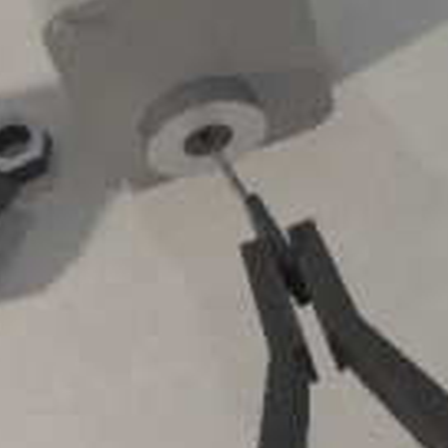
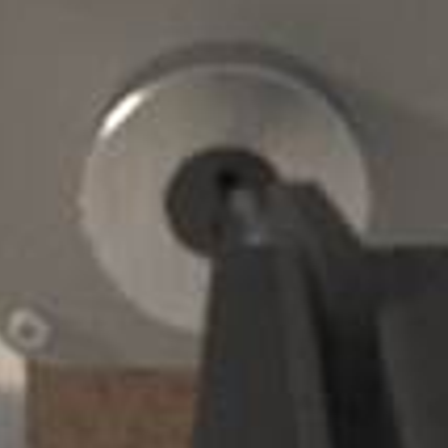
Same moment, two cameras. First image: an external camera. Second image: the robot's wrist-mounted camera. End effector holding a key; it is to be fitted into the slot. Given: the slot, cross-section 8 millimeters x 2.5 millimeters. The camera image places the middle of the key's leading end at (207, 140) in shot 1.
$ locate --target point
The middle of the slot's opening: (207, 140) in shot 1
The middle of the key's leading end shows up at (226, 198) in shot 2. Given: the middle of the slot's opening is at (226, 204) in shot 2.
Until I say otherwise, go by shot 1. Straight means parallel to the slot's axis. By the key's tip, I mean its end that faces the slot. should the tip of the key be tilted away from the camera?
no
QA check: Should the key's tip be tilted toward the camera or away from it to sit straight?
The tip should be tilted 7° toward the camera.
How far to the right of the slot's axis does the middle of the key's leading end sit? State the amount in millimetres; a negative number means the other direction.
0
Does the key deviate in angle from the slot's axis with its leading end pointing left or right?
Left
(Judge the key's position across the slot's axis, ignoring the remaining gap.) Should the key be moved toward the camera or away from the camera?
away from the camera
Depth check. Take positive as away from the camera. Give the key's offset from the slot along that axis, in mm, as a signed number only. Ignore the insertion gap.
-1
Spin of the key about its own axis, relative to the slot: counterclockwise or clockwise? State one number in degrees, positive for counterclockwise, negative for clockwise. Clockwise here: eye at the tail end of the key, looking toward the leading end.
0
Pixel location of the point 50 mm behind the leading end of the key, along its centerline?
(290, 270)
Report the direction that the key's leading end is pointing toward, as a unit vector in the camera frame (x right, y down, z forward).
[-0.53, -0.62, 0.58]
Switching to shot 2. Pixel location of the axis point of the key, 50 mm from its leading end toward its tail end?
(339, 407)
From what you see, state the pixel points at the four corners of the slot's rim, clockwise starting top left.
(214, 169), (238, 169), (237, 238), (214, 238)
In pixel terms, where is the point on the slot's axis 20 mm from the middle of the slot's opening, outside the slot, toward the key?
(230, 295)
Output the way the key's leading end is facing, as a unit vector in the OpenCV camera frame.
[-0.15, -0.10, 0.98]
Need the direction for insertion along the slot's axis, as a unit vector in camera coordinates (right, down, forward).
[0.00, -0.22, 0.98]
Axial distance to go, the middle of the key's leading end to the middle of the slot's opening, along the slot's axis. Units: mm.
0 mm
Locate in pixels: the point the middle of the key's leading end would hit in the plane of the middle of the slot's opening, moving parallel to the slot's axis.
(226, 196)
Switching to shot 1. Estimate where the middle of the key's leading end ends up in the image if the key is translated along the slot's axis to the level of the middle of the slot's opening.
(207, 138)
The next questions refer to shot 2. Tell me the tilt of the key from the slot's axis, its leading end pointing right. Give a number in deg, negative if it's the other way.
-9
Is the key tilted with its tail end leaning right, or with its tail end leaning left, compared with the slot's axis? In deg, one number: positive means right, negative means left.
+9
